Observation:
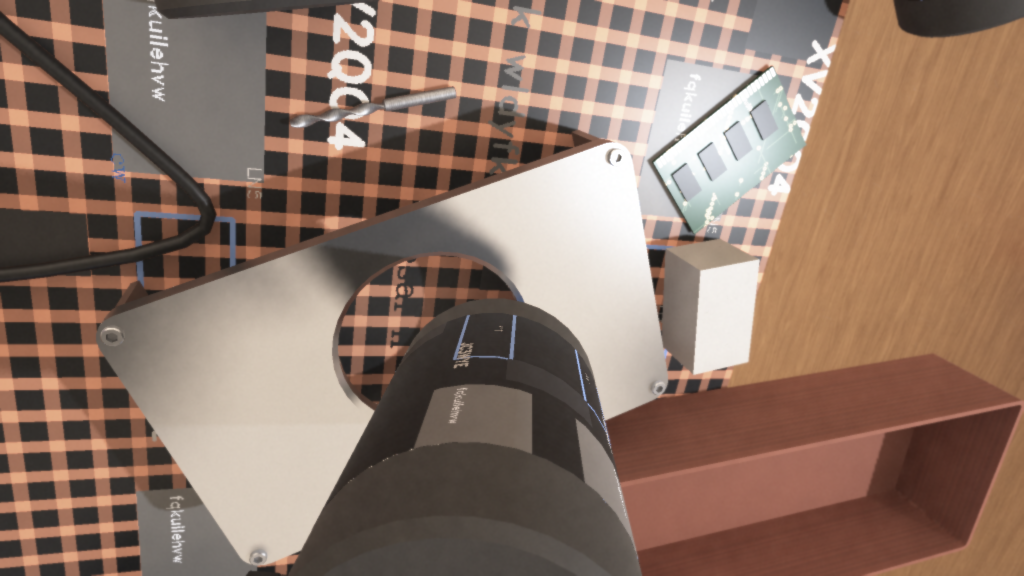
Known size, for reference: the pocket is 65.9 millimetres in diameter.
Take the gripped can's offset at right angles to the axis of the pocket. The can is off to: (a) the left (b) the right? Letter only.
b
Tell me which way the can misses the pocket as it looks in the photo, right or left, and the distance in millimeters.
Right, 12 millimeters
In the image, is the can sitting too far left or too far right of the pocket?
Right
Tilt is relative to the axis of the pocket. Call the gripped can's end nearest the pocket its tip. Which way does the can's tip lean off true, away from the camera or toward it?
Away
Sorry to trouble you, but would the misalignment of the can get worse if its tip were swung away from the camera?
Yes
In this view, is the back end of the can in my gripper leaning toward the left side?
Yes
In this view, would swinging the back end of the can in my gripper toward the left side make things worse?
Yes
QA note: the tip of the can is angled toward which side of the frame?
Right
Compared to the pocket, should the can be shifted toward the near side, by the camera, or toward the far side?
Toward the near side, 6 mm.
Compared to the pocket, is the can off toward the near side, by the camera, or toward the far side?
Toward the far side, 6 mm.
